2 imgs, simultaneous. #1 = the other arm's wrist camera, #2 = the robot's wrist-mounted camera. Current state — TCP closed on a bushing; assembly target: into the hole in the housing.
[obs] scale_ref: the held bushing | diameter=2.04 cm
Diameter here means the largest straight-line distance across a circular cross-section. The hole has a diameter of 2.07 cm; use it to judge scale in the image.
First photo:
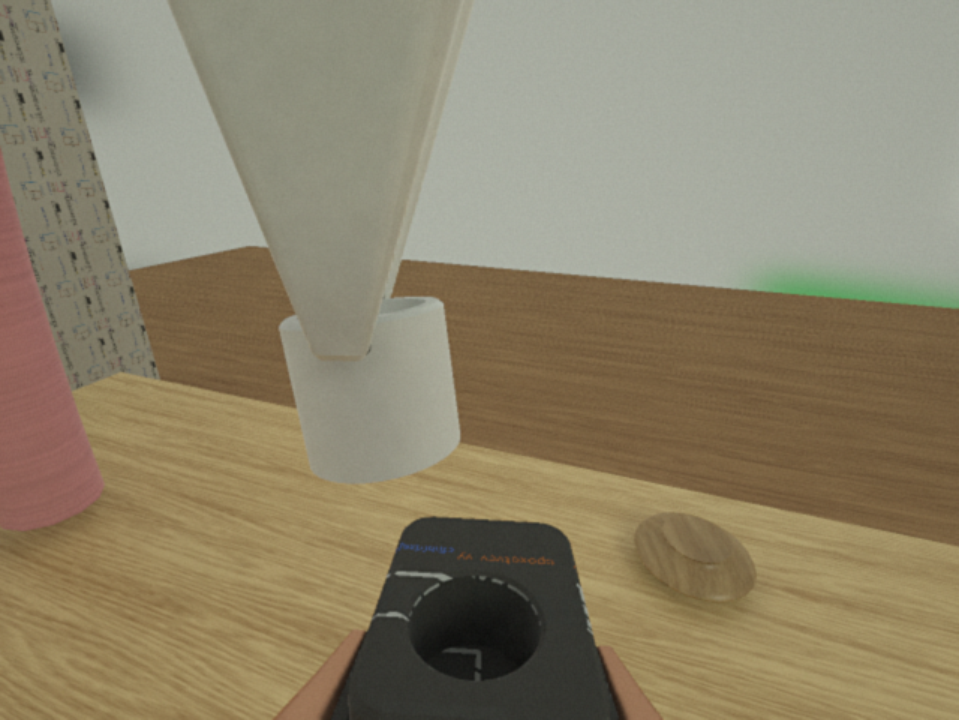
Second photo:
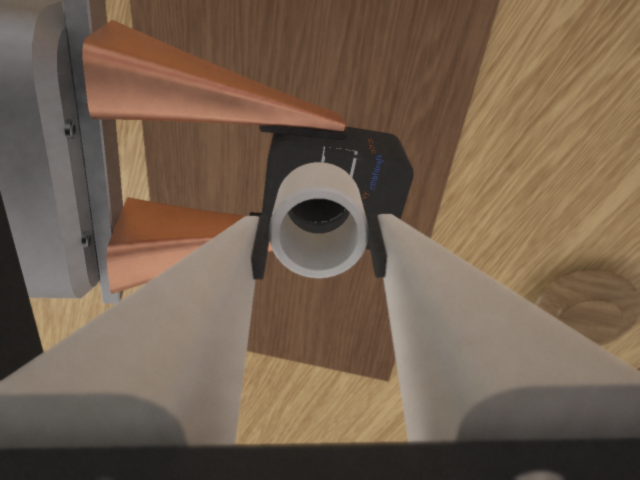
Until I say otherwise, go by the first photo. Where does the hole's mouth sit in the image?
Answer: (474, 617)
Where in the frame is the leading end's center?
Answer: (387, 445)
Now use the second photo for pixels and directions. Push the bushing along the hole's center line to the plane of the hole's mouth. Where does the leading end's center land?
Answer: (317, 156)
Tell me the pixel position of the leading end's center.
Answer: (318, 203)
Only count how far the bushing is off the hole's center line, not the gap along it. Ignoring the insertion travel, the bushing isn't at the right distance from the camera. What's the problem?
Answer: It's too close to the camera.
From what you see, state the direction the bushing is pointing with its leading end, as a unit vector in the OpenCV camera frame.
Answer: [0.00, -0.41, 0.91]
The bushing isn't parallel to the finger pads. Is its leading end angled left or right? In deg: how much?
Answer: right, 0.4°
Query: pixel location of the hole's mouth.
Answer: (318, 195)
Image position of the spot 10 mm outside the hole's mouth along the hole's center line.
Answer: (318, 211)
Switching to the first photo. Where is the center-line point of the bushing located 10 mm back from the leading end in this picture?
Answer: (374, 376)
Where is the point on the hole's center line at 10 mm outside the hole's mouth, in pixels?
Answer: (477, 560)
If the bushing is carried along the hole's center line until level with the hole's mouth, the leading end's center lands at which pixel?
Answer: (388, 622)
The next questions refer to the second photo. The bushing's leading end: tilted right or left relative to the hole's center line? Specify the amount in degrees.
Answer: right, 0.4°
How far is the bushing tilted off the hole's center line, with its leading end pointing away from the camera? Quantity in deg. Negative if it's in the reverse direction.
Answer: 8.6
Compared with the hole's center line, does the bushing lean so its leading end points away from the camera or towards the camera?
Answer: away
